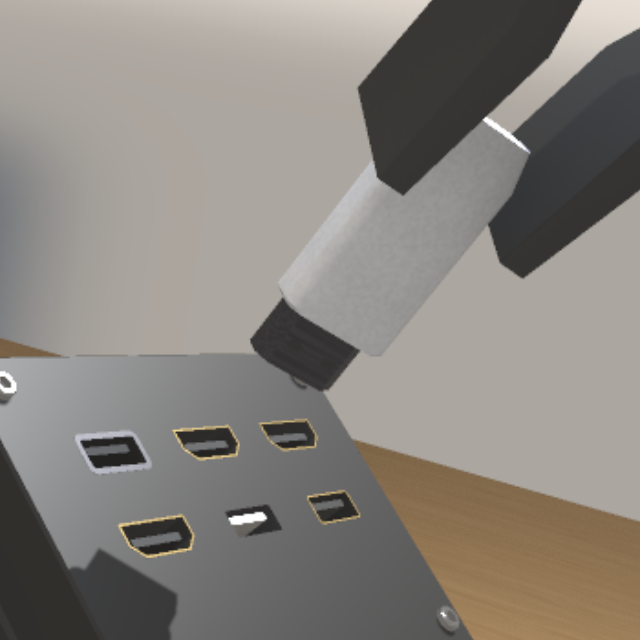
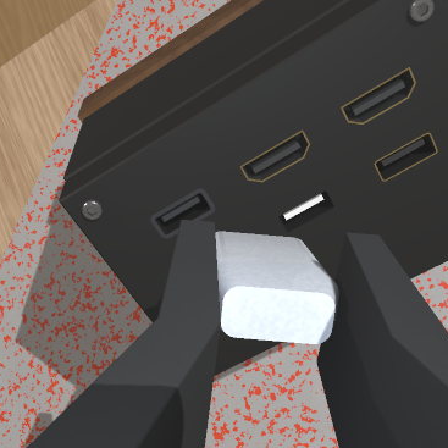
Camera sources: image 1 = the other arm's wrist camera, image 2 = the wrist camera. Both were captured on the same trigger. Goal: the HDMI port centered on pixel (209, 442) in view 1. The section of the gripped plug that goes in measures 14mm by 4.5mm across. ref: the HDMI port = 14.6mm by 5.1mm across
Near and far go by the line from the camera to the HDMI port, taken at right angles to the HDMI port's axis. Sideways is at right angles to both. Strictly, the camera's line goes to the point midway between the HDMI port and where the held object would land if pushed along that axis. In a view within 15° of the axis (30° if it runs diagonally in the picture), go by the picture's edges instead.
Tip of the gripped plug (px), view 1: [289, 369]
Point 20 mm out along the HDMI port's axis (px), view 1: [295, 370]
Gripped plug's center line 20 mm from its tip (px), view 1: [374, 262]
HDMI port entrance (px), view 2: [276, 159]
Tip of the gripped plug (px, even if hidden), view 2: [250, 247]
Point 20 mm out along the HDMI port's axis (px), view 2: [291, 194]
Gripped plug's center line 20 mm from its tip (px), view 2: [260, 271]
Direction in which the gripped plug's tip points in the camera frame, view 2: [0.03, -0.31, 0.95]
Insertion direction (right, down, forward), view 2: [-0.01, -0.55, 0.84]
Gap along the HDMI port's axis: 25.2 mm
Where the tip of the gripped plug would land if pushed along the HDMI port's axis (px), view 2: [239, 197]
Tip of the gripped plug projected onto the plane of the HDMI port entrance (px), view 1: [177, 464]

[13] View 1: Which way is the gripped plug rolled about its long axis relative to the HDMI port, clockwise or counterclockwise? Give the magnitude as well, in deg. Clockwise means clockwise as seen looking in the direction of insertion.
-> 36° clockwise

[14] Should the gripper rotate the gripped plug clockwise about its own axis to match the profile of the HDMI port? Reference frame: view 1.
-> No

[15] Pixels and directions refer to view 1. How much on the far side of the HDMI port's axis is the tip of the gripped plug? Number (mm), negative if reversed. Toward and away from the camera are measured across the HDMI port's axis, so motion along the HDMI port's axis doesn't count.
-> -11.7

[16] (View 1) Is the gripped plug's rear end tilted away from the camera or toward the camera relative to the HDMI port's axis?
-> Away
